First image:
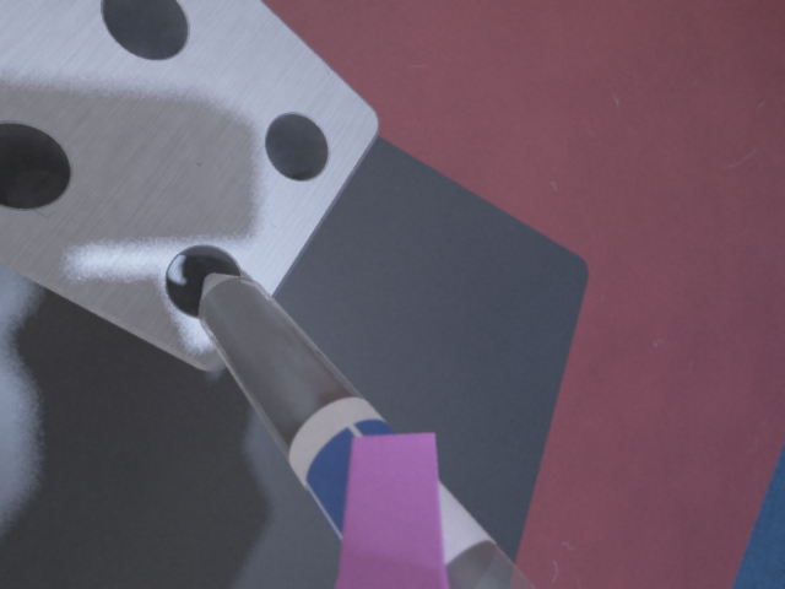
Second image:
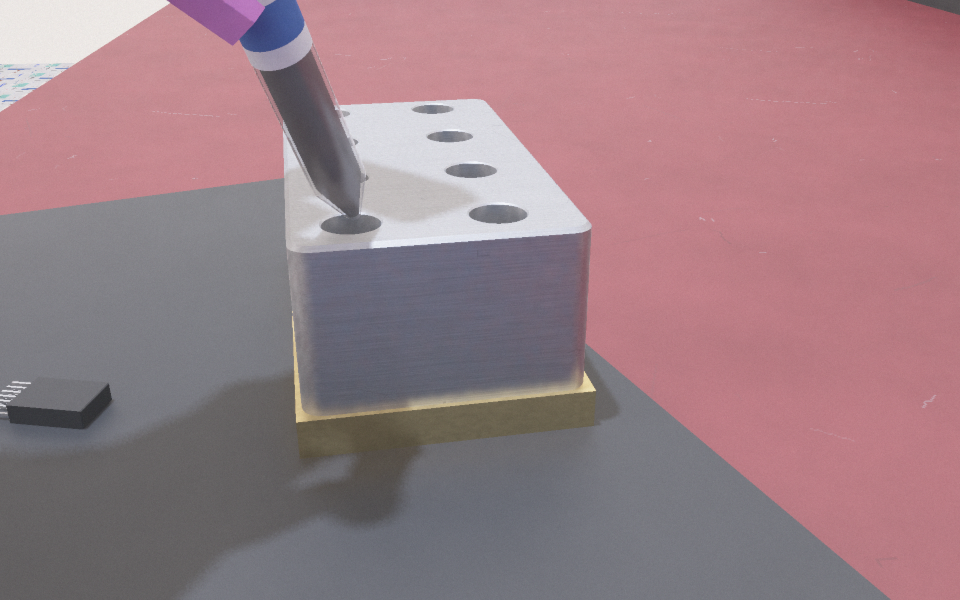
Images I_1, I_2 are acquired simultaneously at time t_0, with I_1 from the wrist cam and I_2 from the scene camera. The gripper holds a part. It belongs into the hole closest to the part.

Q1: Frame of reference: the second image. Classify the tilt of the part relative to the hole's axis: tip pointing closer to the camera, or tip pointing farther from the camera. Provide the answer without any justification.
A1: farther
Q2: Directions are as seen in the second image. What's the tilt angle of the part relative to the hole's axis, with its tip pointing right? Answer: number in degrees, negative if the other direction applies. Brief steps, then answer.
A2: Tip at (354, 215)
50 mm back along its center line: (285, 59)
If it were straight, that would be at (342, 17)
The difference has a component of 57.5 px left
At about 4.41 px/mm, that's 57.5 / 4.41 = 13.0 mm
Its tail end leans asin(13.0 / 50) = 15° that way, so its tip points right
Answer: 15
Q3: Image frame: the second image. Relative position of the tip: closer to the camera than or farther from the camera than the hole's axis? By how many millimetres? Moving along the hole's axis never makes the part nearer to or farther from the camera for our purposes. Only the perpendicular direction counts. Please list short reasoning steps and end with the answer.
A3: Tip at (354, 215), hole at (351, 222)
Gap along the axis ≈ 2.3 mm
Pushed straight in, it lands at (354, 223)
Its miss has a component of 0.8 px closer to the camera
Scale that way ≈ 1.33 px/mm
Offset = 0.8 / 1.33 = 0.6 mm
Answer: 0.6 mm closer
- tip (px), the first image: (212, 280)
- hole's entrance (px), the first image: (205, 282)
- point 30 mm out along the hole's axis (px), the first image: (238, 283)
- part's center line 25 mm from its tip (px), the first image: (258, 340)
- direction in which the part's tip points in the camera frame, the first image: [-0.59, -0.46, 0.66]
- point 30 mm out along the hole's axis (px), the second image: (343, 109)
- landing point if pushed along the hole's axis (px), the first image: (210, 280)
